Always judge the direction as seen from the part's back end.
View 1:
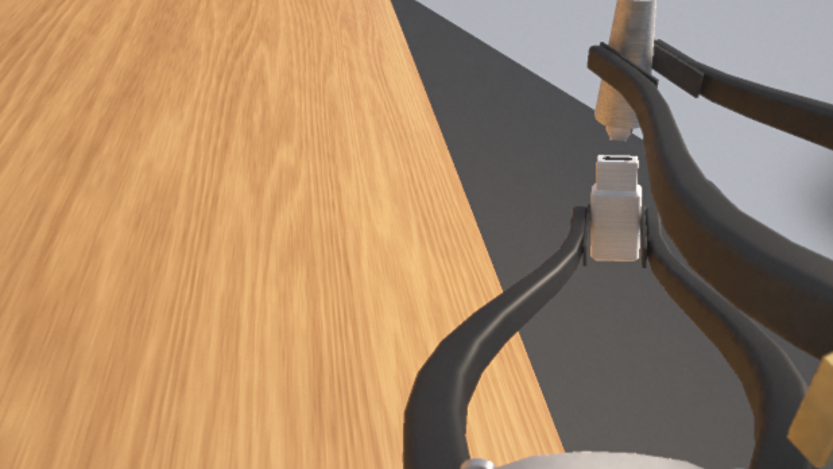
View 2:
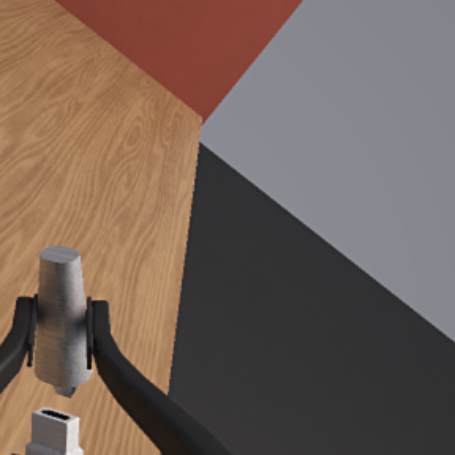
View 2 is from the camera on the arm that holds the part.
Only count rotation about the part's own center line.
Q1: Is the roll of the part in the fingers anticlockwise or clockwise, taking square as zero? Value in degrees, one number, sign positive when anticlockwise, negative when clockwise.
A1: -29

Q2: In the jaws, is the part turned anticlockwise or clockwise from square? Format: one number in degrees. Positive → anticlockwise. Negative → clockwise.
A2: -29
